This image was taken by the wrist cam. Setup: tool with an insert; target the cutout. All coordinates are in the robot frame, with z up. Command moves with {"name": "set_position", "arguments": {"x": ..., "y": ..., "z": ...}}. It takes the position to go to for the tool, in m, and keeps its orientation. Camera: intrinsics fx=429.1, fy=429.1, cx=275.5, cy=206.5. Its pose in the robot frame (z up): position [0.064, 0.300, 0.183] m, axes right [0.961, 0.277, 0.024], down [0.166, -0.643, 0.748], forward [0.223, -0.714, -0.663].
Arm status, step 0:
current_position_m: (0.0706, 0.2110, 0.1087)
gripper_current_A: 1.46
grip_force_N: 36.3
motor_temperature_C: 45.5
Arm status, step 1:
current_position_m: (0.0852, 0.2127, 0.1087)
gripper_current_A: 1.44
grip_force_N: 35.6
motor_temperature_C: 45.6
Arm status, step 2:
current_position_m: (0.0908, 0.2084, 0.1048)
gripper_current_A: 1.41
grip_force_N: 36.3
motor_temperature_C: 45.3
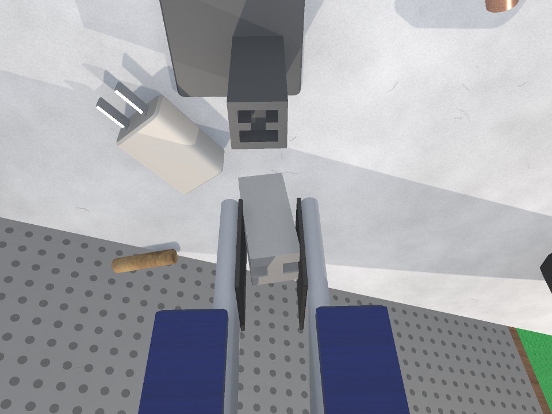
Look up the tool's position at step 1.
(0.0852, 0.2127, 0.1087)

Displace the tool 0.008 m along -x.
{"name": "set_position", "arguments": {"x": 0.0828, "y": 0.2084, "z": 0.1048}}

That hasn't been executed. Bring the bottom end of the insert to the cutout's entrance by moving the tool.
{"name": "set_position", "arguments": {"x": 0.0901, "y": 0.2081, "z": 0.0740}}
